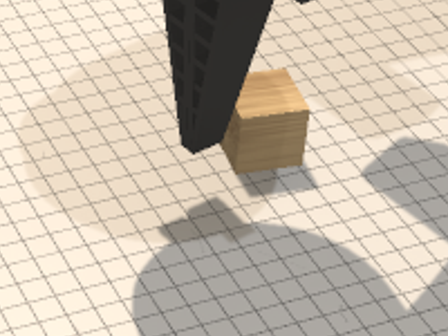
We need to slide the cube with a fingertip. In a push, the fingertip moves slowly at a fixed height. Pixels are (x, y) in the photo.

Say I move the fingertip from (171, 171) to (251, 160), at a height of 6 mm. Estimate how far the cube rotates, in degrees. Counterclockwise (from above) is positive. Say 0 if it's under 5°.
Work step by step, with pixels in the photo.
In the photo, it goes mostly right.
The center of mass is at (260, 120). Projected to the push's height, it's at (258, 136).
The push's line passes below the center of mass.
Pushing right, below the center of mass, turns it counterclockwise.
Answer: 30
